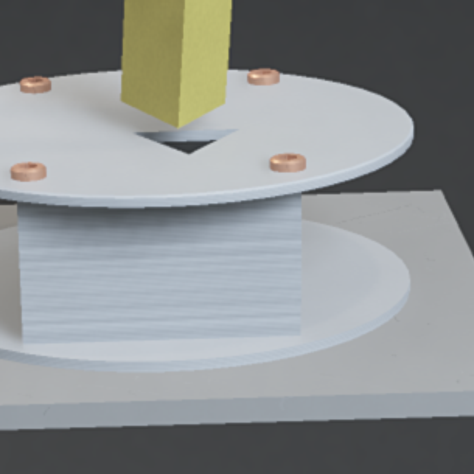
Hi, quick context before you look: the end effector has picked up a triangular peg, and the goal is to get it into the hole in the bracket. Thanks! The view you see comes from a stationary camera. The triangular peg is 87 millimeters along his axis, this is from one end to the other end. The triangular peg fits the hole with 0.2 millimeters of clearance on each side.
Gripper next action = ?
Tilt the triangular peg's upper end 4 degrees left and 2 degrees away from the camera, pivoting on its tip. Move the triangular peg 2 mm right and 3 mm towards the camera. Then guide it straight in.
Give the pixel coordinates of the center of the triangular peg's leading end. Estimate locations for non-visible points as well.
[174, 110]
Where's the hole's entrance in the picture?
[186, 138]
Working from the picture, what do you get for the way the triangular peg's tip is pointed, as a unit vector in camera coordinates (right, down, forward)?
[-0.02, 0.89, 0.45]
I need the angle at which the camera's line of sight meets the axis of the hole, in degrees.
76 degrees
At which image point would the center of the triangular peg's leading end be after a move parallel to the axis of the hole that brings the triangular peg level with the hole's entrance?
[175, 134]
